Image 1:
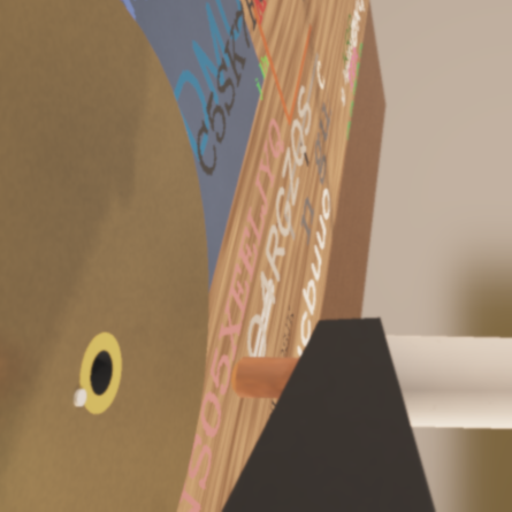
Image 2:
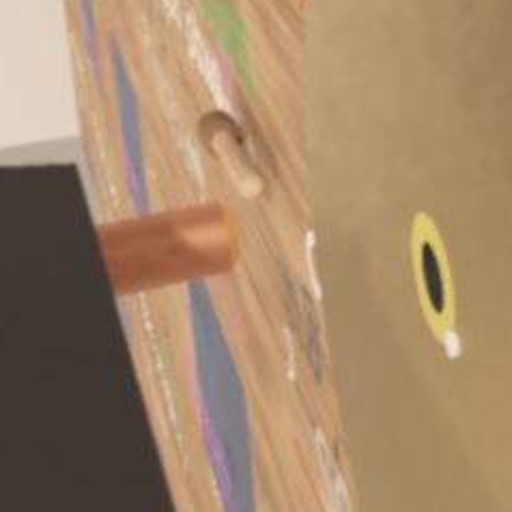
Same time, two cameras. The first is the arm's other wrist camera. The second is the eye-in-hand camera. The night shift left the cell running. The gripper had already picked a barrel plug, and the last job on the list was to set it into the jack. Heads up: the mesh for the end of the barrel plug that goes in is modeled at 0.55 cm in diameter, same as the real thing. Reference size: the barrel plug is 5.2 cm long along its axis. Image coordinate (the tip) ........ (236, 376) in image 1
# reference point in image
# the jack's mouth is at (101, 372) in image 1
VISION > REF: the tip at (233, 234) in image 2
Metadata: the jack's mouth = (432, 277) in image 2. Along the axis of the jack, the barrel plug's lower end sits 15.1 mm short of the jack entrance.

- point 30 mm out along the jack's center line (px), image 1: (338, 370)
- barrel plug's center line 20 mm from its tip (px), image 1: (383, 379)
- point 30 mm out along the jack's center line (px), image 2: (46, 351)
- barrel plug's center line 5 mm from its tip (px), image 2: (168, 247)
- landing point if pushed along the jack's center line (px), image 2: (421, 200)
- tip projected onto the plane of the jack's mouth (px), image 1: (123, 377)

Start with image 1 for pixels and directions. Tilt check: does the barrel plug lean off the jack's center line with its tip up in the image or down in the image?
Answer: up

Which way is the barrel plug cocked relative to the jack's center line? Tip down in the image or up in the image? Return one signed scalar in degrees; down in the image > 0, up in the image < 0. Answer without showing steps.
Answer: -1.7

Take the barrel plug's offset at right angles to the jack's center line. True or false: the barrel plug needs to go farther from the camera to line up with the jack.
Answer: False

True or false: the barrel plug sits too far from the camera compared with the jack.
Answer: True

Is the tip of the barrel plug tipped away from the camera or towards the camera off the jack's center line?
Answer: away

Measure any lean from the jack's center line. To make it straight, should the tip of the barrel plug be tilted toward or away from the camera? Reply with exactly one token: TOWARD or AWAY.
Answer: TOWARD
